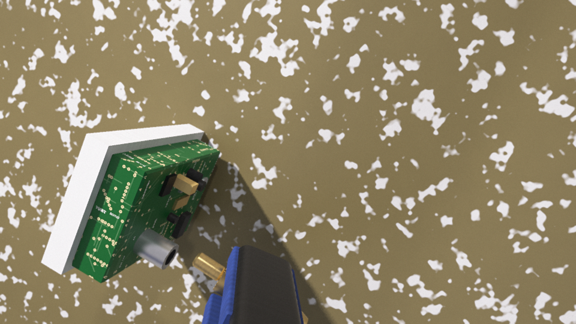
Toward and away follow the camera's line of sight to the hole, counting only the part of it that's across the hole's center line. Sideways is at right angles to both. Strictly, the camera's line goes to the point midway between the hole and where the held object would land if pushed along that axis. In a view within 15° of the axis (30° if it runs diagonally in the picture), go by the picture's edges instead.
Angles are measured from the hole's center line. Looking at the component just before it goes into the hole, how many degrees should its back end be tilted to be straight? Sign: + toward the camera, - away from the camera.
+9.8°
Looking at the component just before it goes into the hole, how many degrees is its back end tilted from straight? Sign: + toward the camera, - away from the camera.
-9.8°
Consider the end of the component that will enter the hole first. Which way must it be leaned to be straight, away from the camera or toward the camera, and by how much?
Away from the camera, 9.8°
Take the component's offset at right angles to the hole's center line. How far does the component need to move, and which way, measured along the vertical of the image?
4 mm toward the bottom
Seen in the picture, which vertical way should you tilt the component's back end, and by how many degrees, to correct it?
Up, 3.1°
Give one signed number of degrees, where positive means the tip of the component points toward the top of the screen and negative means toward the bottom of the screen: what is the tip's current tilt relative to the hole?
3.1
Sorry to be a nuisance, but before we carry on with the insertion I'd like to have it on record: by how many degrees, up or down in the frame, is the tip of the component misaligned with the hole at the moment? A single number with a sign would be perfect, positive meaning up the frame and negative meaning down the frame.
+3.1°
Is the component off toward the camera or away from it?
toward
